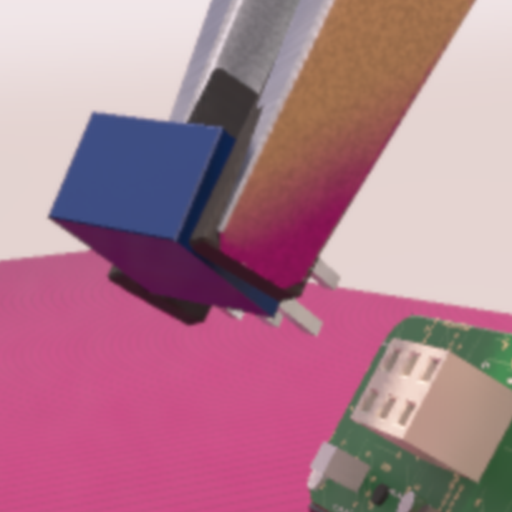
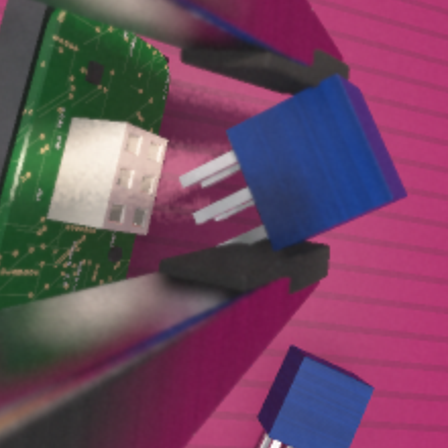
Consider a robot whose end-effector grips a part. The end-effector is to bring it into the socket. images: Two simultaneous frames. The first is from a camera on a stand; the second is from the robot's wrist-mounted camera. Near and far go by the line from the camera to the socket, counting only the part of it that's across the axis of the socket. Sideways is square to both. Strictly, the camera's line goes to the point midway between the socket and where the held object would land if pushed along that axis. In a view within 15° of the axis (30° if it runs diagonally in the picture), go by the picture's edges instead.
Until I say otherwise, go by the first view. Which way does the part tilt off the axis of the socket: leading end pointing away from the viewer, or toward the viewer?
away

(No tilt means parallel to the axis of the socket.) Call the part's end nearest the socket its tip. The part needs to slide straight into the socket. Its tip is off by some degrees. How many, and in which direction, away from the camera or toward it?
30 degrees, away from the camera.

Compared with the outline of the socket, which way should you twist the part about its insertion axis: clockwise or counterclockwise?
Twist it clockwise.

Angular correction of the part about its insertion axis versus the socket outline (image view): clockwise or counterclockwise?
clockwise

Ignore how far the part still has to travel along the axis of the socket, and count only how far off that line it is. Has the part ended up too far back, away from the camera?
Yes

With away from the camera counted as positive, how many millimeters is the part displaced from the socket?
6 mm

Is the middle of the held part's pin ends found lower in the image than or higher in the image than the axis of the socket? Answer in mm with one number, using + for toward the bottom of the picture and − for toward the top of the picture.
-3

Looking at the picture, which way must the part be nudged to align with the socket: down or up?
Down
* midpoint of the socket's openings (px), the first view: (397, 386)
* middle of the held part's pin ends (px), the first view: (284, 297)
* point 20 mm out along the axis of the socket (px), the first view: (297, 326)
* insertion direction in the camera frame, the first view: [0.78, 0.41, 0.48]
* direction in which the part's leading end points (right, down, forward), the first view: [0.44, 0.27, 0.86]
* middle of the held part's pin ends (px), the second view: (207, 217)
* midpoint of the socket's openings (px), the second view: (137, 181)
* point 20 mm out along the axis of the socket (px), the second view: (211, 192)
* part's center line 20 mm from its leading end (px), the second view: (289, 178)
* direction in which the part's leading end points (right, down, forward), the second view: [-0.87, 0.41, 0.26]
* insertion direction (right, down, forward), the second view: [-0.93, -0.11, 0.35]
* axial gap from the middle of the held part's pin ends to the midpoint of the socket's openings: 22 mm
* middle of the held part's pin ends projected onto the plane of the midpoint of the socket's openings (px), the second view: (122, 203)
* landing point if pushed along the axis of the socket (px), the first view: (394, 364)
